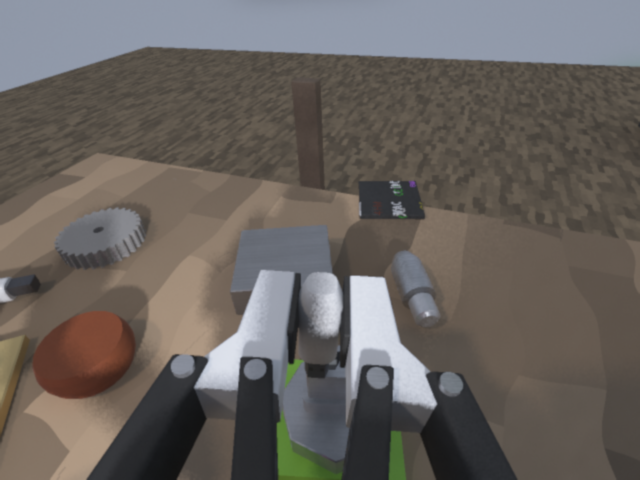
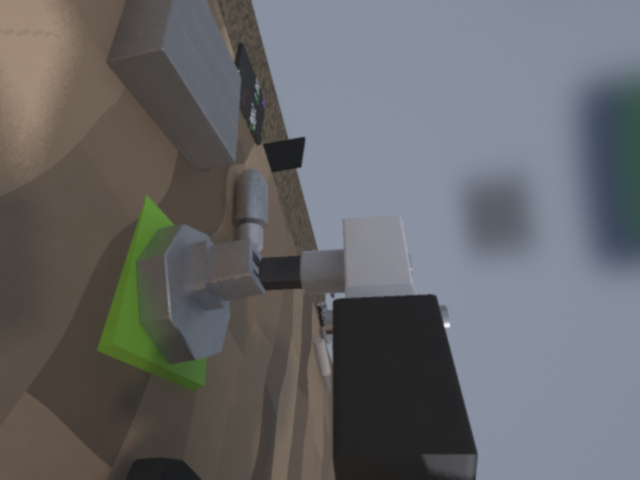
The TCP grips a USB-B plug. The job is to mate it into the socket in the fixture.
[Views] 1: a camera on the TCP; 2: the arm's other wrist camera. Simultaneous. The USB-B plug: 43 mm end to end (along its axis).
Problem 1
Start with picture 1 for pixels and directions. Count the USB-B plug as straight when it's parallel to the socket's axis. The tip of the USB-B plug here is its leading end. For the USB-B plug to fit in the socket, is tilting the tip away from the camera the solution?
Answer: No

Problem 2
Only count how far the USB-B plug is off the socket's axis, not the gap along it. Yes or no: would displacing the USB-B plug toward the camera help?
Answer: No

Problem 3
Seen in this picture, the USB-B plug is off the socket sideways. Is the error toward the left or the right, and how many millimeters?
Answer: Toward the left, 3.8 mm

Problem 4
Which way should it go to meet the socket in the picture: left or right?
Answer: Right

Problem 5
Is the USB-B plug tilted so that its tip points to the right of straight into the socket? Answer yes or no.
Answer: no

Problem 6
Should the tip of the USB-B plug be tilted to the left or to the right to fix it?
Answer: The tip should be tilted to the right.
